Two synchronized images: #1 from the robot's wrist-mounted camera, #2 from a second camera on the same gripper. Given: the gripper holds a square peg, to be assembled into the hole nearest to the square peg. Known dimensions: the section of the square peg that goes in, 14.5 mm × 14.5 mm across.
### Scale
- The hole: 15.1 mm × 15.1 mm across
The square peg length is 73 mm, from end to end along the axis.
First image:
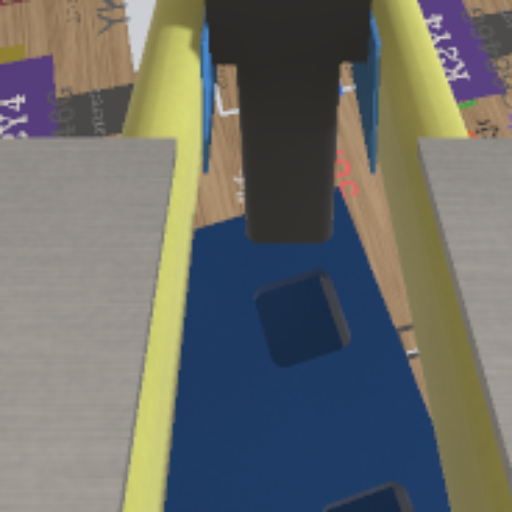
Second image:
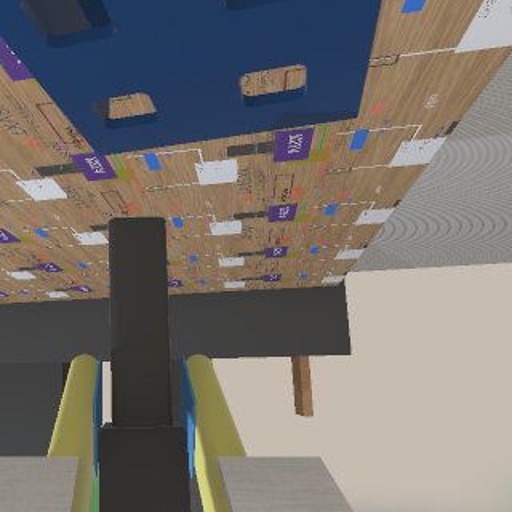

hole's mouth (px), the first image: x=301, y=316
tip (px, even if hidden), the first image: x=288, y=204
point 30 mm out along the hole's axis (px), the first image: x=304, y=240
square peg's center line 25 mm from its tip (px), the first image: x=288, y=118
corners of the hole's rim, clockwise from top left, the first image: x=251, y=289, x=326, y=265, x=354, y=344, x=275, y=371
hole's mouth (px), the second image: x=126, y=112
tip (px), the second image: x=136, y=224
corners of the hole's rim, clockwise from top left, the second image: x=88, y=102, x=146, y=91, x=161, y=121, x=107, y=130
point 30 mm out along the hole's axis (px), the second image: x=127, y=223
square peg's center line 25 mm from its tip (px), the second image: x=139, y=320
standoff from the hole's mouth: 27.9 mm
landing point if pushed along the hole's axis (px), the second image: x=135, y=126
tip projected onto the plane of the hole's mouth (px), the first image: x=287, y=276
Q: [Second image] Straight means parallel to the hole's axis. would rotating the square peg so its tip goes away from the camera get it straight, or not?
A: yes
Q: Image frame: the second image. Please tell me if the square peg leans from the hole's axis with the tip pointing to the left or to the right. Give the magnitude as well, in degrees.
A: 1 degree left
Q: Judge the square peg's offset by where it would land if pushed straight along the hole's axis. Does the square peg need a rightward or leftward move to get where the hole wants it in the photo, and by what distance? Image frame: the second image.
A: Leftward, 2.4 mm
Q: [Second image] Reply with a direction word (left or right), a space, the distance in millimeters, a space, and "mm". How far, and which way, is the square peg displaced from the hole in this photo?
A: right 2.4 mm
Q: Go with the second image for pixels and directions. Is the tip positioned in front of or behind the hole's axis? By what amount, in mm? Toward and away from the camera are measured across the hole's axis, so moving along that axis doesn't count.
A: 7.5 mm behind
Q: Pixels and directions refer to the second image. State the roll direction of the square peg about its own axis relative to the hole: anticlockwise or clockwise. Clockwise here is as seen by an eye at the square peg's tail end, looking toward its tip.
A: clockwise
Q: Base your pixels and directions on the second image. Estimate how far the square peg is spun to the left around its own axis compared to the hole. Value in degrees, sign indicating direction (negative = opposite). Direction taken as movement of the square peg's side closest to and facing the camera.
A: -17
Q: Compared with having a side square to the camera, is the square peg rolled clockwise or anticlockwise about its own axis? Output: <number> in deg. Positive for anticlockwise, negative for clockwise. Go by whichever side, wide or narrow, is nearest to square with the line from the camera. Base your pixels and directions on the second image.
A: -1
